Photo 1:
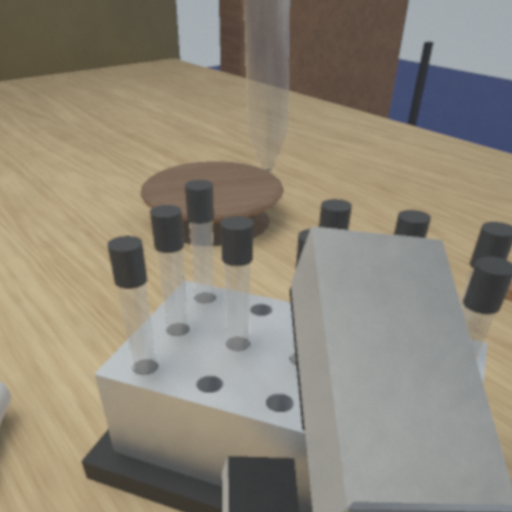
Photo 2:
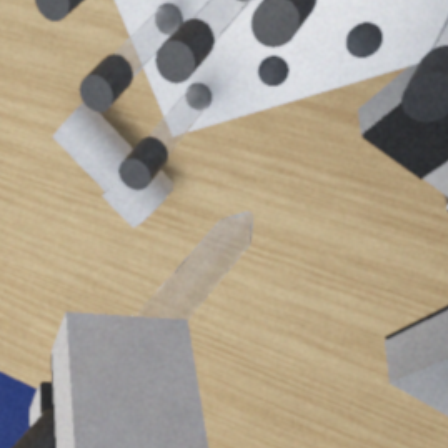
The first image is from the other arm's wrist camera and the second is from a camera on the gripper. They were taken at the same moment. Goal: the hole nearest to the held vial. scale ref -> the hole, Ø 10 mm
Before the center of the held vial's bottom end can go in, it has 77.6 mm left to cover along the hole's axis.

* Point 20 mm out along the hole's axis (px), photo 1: (283, 356)
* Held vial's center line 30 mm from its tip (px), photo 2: (186, 289)
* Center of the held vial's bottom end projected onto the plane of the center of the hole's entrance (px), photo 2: (347, 62)
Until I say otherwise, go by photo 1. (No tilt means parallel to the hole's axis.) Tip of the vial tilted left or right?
Right
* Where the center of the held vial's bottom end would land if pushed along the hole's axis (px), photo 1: (259, 406)
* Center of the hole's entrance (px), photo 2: (363, 40)
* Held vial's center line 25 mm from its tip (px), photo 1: (267, 41)
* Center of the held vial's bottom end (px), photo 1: (268, 170)
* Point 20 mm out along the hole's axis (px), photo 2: (342, 74)
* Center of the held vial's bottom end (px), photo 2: (249, 215)
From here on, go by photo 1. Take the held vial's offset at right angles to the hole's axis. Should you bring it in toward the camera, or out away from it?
Out away from it
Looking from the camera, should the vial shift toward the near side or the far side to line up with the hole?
Far side
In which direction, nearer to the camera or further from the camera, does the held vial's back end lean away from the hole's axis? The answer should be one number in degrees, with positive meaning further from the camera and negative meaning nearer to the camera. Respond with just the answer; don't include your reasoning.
4.7
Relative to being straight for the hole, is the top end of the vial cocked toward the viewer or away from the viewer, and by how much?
Away from the viewer, 4.7°
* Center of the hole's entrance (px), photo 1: (279, 402)
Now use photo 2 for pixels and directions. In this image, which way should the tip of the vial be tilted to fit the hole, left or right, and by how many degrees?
Left, 5.5 degrees
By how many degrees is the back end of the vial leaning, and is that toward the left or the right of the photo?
5.5°, toward the left.
